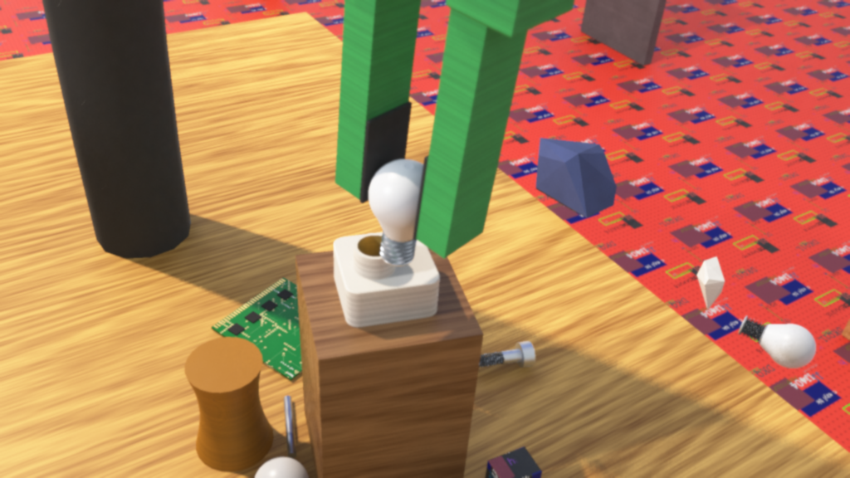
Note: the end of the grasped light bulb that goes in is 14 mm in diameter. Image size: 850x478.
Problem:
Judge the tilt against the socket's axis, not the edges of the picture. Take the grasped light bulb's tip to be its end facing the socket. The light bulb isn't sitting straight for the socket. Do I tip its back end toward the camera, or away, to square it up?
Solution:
Away
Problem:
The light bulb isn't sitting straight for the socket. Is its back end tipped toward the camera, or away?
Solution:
Toward
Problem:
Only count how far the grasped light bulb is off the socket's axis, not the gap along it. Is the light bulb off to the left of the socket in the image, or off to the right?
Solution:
It's off to the right.
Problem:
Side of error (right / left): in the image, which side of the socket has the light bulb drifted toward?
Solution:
Right
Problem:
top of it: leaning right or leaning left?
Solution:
right
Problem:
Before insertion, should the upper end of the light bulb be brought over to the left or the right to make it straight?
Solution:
left
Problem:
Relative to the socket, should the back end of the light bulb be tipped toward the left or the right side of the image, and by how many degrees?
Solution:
Toward the left side, 4 degrees
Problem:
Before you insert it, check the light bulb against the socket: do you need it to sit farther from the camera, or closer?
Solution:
Farther
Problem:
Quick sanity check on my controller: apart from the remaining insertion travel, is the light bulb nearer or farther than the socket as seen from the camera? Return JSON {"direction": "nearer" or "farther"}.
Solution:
{"direction": "nearer"}
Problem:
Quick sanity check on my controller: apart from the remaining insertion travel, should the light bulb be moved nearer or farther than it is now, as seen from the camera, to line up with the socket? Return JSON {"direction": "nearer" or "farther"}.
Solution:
{"direction": "farther"}
